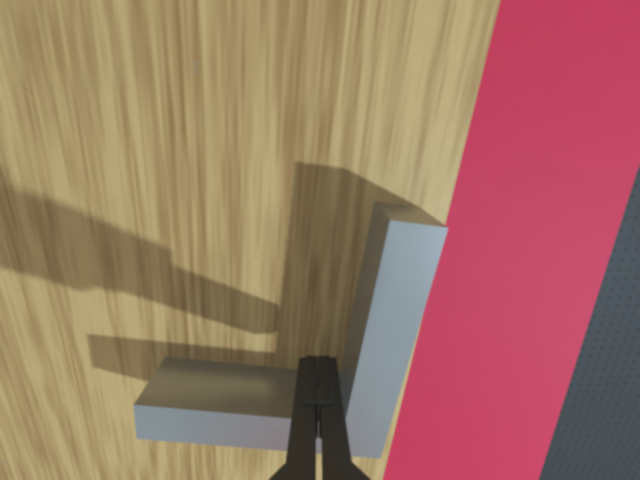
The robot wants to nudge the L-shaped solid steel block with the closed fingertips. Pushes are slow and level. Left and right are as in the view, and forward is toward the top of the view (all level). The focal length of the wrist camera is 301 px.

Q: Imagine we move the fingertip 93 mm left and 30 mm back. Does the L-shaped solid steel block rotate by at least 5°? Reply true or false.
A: true

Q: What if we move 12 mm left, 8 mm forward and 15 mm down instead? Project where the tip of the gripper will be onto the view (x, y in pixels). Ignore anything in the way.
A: (295, 339)

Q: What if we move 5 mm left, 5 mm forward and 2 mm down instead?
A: (308, 360)

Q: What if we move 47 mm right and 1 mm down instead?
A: (411, 369)

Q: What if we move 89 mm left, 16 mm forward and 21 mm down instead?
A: (152, 319)

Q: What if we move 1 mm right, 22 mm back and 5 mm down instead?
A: (320, 397)

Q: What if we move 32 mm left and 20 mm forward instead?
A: (249, 338)
